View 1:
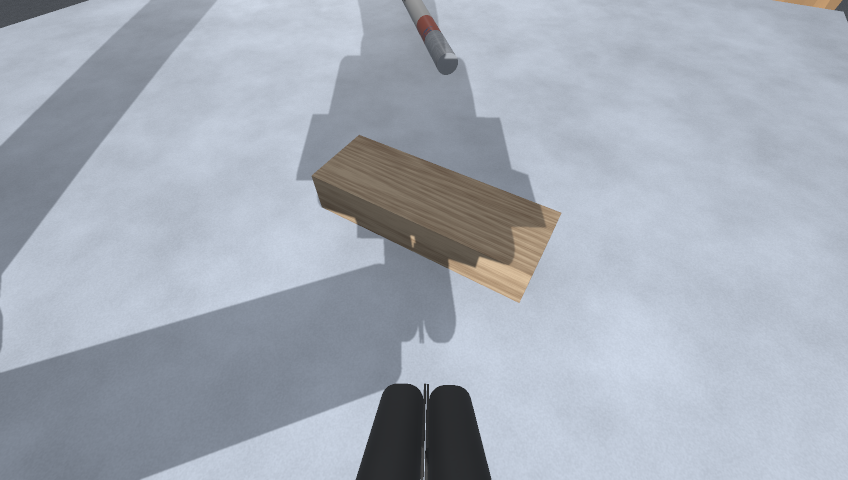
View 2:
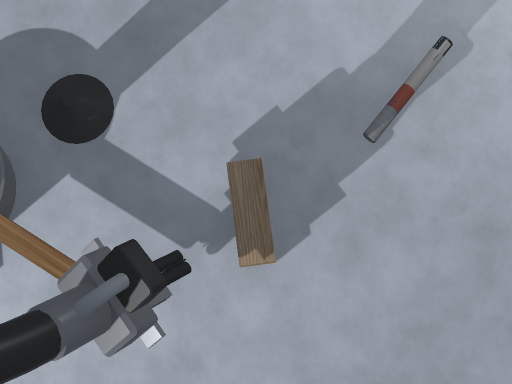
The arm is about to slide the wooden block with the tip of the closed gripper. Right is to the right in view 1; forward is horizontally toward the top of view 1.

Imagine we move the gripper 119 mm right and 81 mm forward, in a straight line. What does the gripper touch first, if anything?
Nothing

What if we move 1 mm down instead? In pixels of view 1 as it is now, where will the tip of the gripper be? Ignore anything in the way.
[426, 401]
